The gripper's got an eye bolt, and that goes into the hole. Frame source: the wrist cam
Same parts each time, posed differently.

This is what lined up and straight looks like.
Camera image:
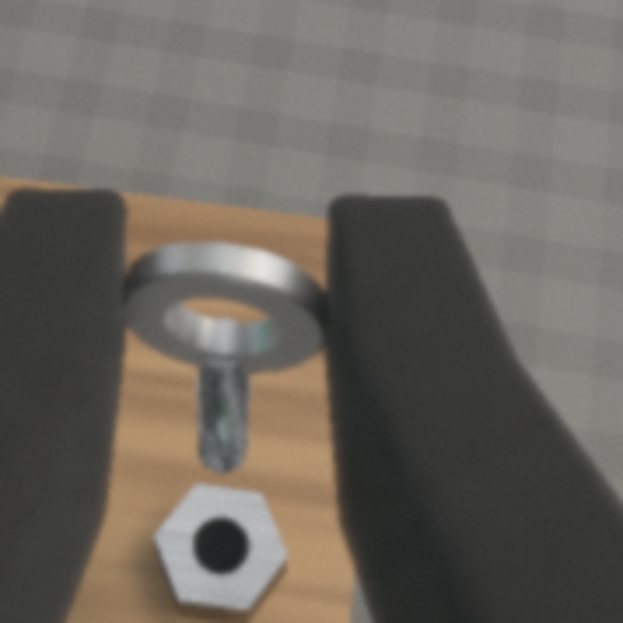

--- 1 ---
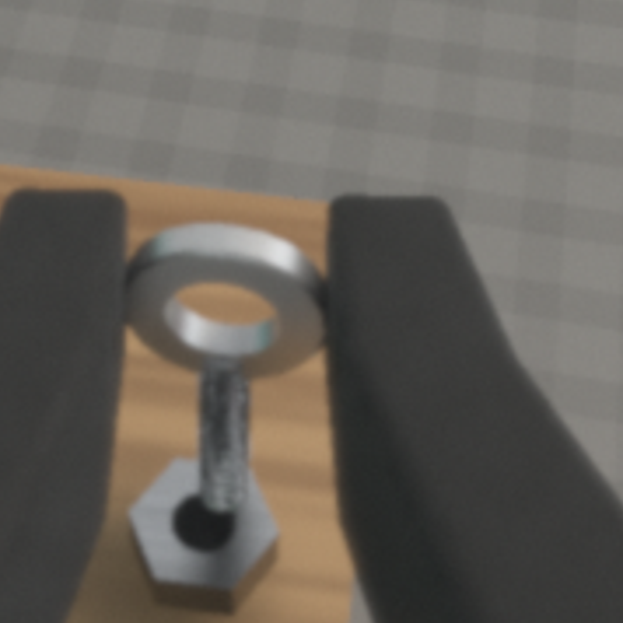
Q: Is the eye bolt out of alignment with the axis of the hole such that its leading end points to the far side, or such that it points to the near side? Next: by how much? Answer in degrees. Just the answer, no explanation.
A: 0°
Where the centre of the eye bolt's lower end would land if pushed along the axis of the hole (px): (222, 490)
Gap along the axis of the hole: 0.2 mm

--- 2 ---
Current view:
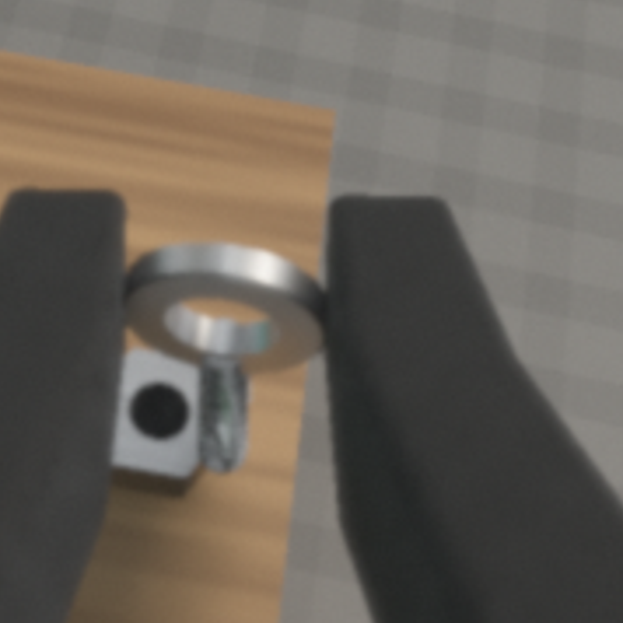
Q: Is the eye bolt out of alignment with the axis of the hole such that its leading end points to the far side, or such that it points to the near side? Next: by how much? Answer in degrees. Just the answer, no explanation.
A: 4° to the far side
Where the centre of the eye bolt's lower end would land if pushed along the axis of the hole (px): (221, 452)
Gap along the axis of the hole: 0.4 mm

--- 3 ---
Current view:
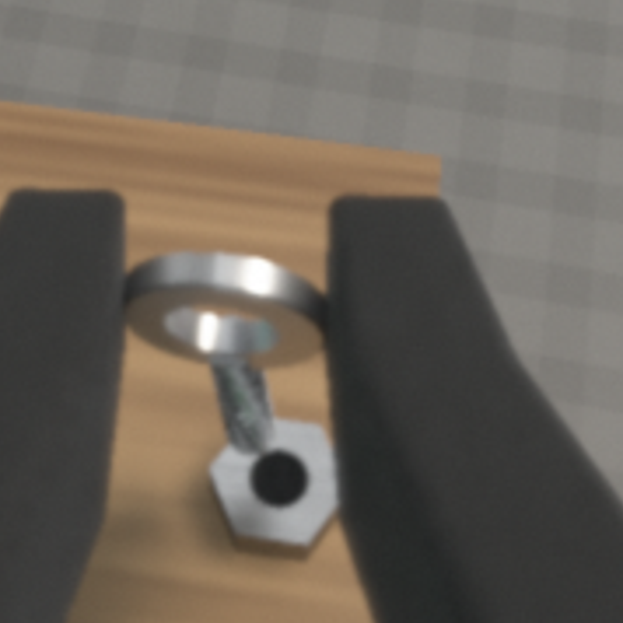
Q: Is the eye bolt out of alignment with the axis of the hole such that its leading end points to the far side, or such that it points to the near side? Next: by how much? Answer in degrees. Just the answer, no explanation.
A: 4° to the far side
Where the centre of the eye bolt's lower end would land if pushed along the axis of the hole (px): (249, 477)
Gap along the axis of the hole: 8.9 mm

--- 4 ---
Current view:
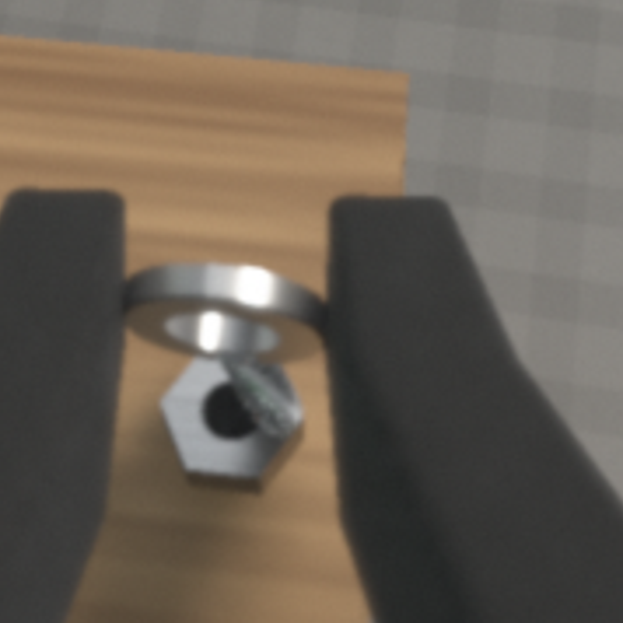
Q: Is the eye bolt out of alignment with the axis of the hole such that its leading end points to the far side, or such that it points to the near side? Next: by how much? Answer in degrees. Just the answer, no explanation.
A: 5° to the far side
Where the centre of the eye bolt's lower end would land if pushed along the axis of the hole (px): (278, 413)
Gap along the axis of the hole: 0.5 mm

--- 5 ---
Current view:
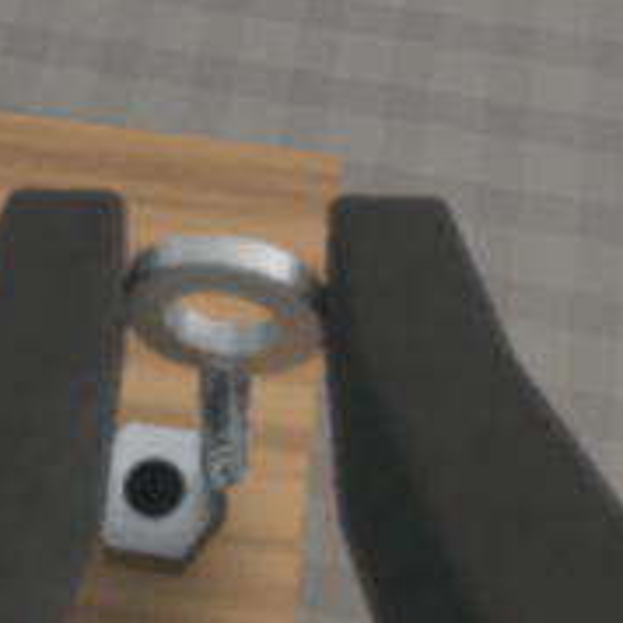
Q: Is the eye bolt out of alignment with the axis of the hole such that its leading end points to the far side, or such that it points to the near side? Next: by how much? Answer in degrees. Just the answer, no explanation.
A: 2° to the near side
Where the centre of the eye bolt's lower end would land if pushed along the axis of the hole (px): (223, 476)
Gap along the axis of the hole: 1.7 mm
